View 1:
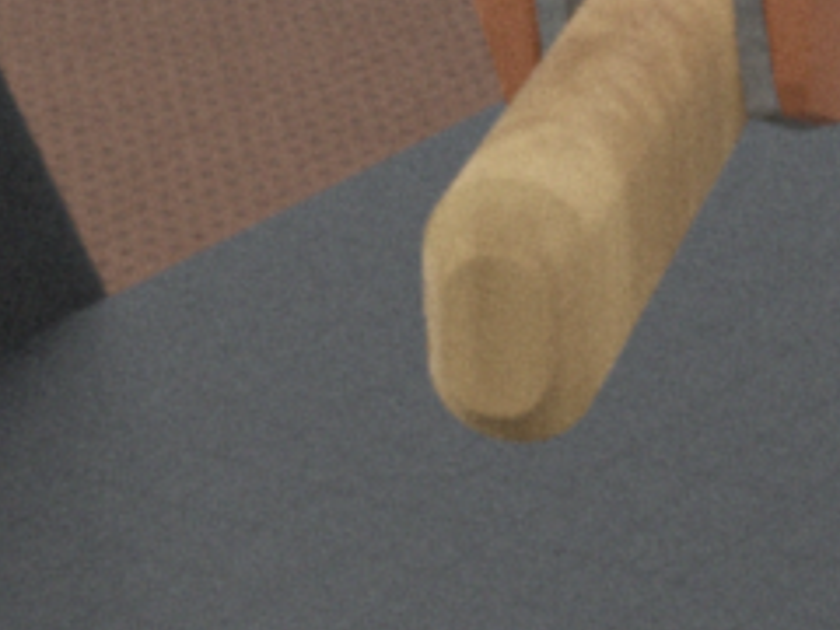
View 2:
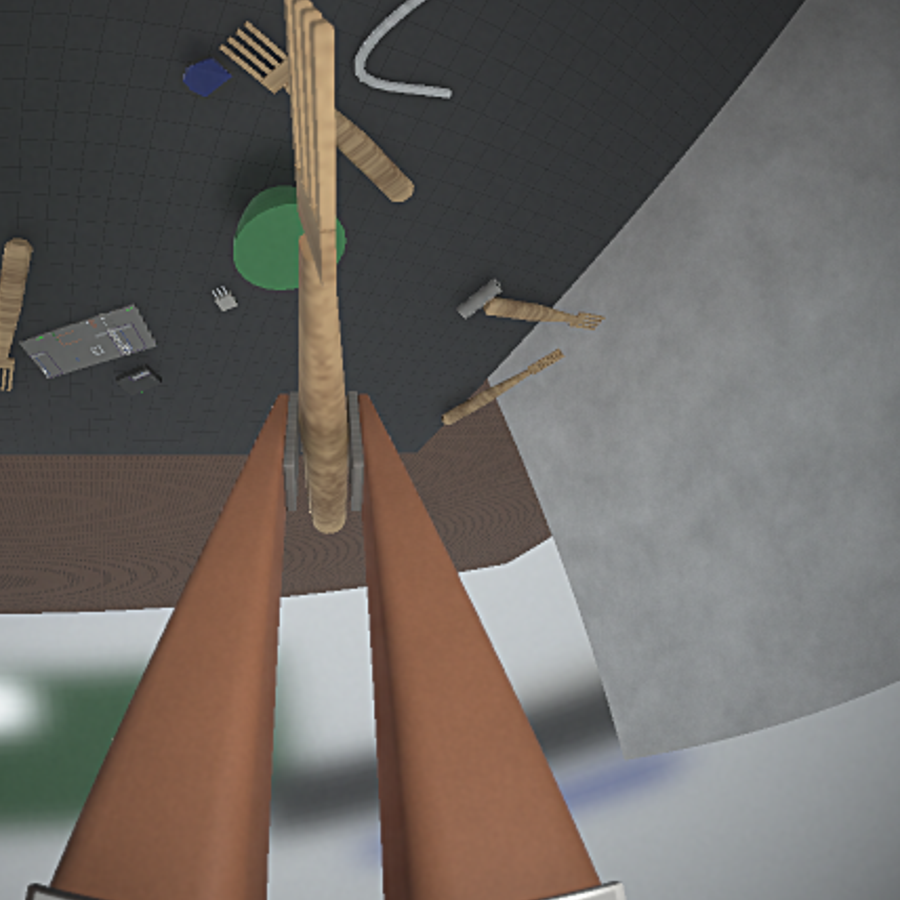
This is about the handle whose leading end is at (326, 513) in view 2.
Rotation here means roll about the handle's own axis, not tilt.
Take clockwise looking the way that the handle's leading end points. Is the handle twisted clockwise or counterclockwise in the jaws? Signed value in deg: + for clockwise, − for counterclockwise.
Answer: -12
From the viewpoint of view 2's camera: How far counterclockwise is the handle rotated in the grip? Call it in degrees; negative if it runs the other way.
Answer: 12
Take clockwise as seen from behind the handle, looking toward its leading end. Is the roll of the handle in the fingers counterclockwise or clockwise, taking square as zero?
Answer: Counterclockwise
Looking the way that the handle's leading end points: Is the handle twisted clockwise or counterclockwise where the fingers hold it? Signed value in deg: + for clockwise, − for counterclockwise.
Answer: -12
